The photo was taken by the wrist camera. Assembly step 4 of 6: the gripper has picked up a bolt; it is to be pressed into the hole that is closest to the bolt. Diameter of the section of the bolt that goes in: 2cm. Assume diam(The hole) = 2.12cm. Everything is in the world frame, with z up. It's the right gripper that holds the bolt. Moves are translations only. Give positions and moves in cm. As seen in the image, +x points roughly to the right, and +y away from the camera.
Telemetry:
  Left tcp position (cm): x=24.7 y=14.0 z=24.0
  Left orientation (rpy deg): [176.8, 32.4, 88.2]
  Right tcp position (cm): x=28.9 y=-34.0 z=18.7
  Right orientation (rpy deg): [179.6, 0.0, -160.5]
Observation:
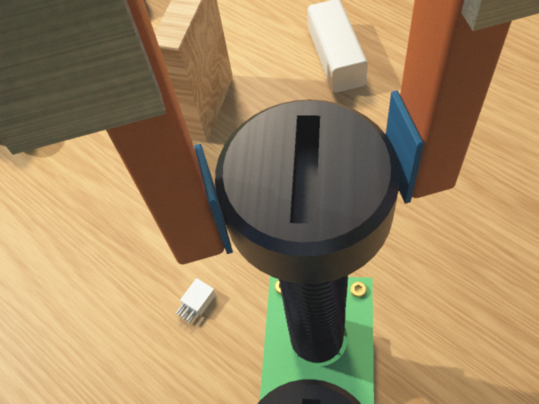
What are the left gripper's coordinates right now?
x=24.7 y=14.0 z=24.0
